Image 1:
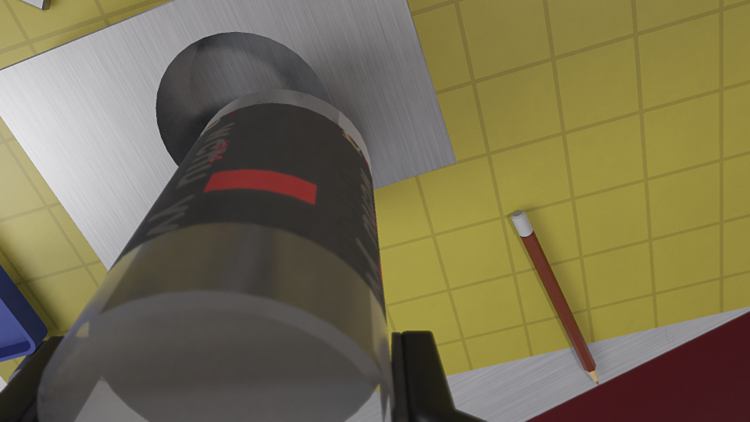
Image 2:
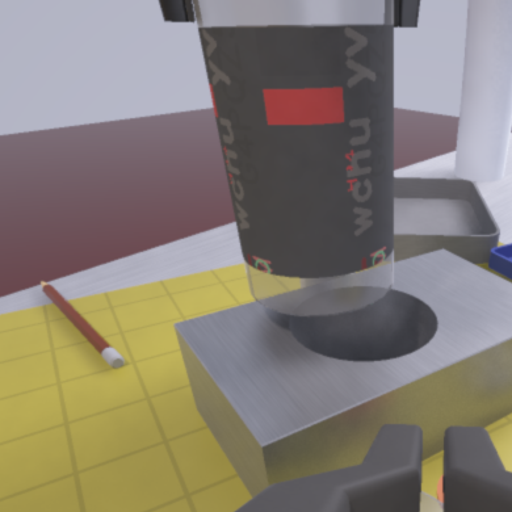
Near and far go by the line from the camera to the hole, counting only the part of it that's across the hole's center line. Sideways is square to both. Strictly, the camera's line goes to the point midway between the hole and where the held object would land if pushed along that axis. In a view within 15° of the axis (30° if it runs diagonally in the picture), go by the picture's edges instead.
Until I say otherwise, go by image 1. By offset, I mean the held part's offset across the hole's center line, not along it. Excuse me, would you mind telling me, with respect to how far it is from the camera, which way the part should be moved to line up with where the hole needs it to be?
Nearer the camera
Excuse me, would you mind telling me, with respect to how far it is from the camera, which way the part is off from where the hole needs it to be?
Too far from the camera
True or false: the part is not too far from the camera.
False
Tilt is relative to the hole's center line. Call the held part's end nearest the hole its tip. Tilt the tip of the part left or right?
Right
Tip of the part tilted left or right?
Left
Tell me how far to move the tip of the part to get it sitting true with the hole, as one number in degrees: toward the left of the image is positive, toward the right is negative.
-2°
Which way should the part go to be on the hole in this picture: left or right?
left
